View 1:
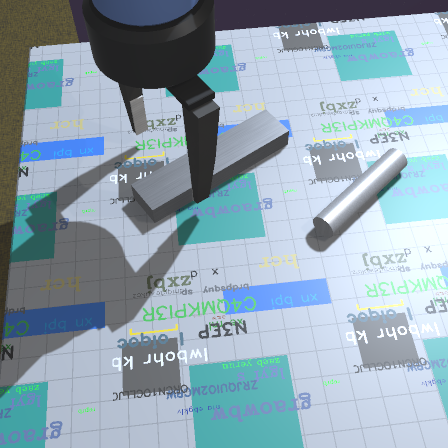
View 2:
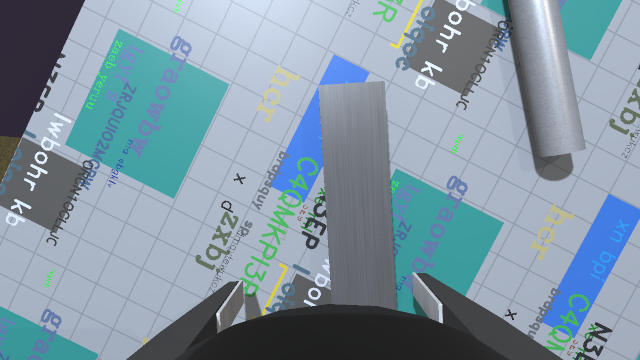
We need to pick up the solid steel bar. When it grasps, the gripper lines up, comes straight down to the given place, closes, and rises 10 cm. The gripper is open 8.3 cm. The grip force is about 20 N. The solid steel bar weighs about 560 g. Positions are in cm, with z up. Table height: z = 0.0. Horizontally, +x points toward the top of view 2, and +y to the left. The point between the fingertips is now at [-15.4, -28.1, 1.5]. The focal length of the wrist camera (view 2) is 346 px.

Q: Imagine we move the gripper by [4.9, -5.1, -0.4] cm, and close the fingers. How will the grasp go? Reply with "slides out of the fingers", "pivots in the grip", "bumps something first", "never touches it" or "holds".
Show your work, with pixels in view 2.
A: Open fingertips: [346, 191] and [514, 183]
Their height above the table: 1.1 cm
Way in: a finger hits the solid steel bar at [344, 181].
Answer: bumps something first
